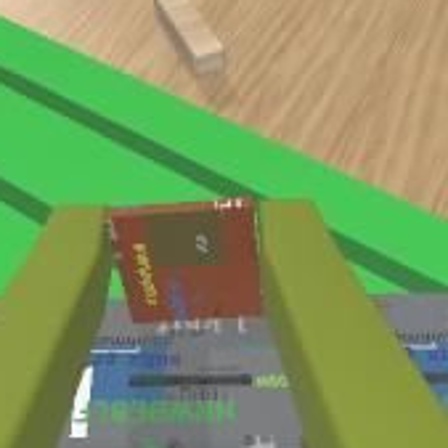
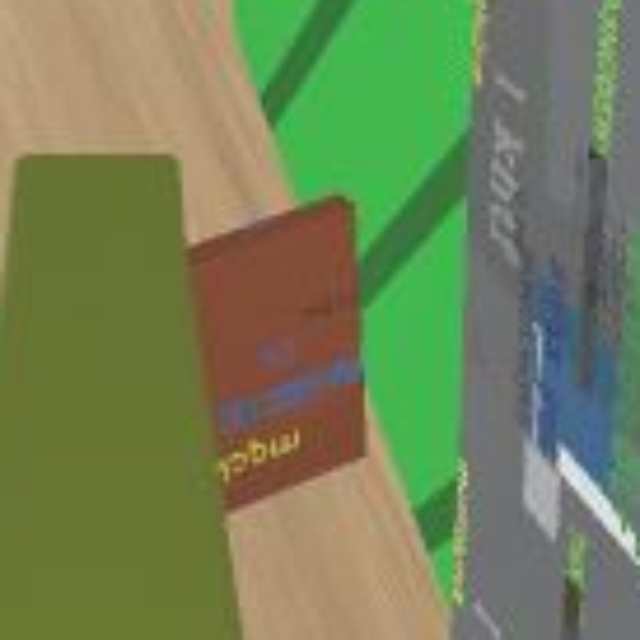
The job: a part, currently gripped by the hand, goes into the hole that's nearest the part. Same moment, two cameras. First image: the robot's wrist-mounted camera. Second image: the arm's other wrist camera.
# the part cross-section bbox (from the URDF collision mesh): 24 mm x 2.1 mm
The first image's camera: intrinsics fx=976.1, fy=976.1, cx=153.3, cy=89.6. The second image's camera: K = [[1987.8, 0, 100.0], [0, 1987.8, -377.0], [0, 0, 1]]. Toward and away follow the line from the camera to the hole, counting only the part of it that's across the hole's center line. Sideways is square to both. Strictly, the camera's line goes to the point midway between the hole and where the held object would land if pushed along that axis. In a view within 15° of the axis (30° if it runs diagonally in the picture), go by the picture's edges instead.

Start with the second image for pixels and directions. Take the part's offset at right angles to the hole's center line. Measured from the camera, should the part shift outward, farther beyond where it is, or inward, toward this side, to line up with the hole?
Outward
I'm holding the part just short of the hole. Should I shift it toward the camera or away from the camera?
I should shift it away from the camera.
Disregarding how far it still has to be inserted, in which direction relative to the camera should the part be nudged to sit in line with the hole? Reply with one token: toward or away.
away
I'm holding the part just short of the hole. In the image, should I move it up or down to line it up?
down
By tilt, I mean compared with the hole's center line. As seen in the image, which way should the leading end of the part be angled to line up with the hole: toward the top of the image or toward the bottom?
bottom
